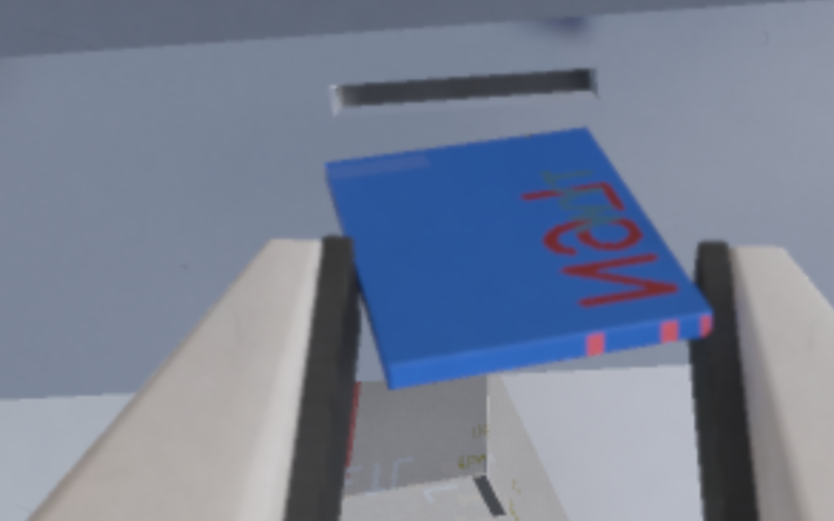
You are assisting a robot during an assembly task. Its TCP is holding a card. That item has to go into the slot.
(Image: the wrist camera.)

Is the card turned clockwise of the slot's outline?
Yes.
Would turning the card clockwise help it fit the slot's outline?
No.
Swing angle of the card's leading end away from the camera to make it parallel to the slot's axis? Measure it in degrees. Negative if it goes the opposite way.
-17
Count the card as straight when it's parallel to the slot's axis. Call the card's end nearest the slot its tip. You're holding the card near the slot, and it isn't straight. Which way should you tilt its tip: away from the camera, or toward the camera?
toward
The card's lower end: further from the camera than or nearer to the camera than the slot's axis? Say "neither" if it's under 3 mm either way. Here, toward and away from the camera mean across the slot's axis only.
neither
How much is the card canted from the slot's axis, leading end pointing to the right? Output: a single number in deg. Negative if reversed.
-14
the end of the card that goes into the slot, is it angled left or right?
left
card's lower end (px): [458, 153]
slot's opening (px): [462, 92]
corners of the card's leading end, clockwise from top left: [324, 161], [586, 125], [586, 146], [326, 182]
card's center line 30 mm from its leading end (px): [546, 336]
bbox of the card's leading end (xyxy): [324, 125, 586, 182]
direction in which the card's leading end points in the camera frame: [-0.25, -0.38, 0.89]
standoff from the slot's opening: 11 mm
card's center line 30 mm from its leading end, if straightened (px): [437, 425]
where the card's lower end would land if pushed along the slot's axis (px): [464, 76]
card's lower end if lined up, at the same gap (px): [456, 170]
